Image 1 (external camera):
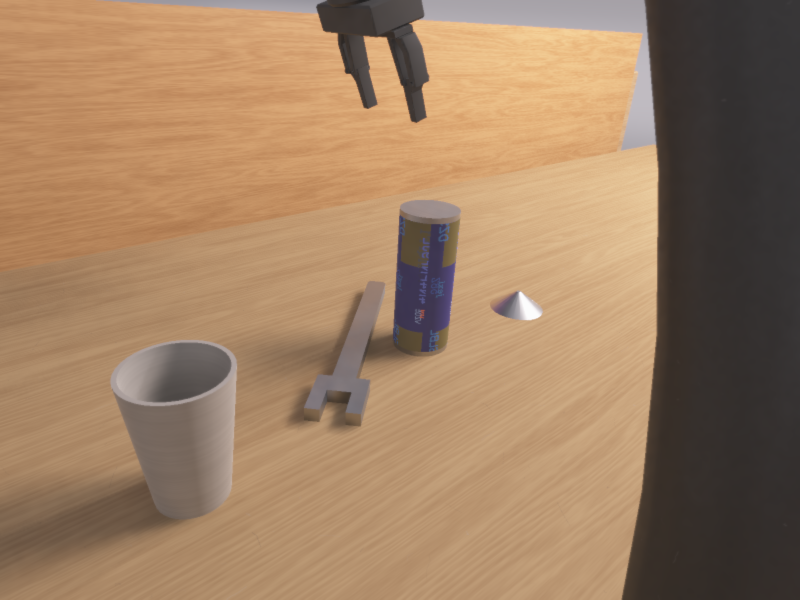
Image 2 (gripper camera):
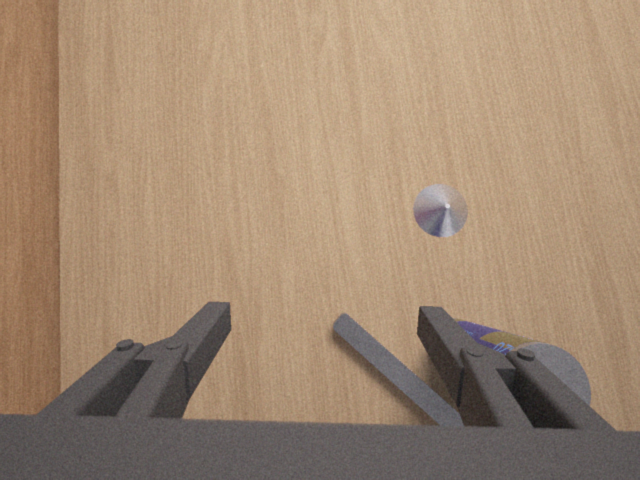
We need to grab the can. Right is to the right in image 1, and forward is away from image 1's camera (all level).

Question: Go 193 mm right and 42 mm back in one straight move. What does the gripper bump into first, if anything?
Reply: Nothing
